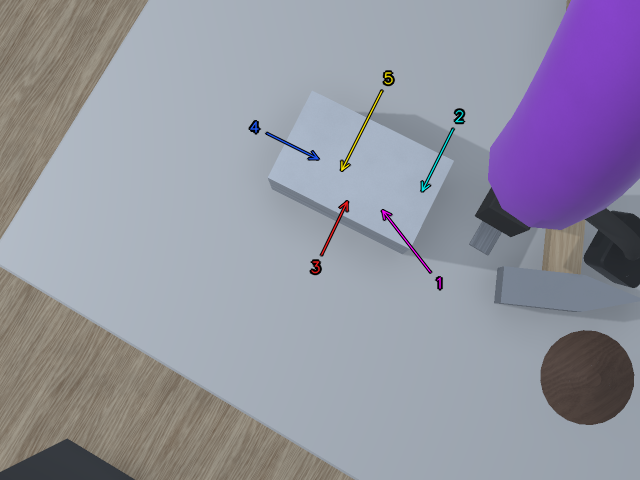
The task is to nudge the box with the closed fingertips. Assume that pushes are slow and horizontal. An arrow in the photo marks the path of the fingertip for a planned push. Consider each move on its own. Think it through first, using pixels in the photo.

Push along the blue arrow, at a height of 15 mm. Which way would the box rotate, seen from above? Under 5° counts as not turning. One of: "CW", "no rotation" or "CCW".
Center of mass: [358, 175]
Path: [266, 133] to [317, 158]
The line of the push goes through the center of mass.
That leaves almost no lever to turn it.
Answer: no rotation

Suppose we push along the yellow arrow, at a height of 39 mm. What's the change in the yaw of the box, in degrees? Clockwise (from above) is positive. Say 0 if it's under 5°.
Center of mass: [358, 175]
Path: [381, 90] to [341, 170]
Looking along the push, its line passes 13 mm right of the center of mass.
Pushing on the right turns it counterclockwise.
Answer: -21
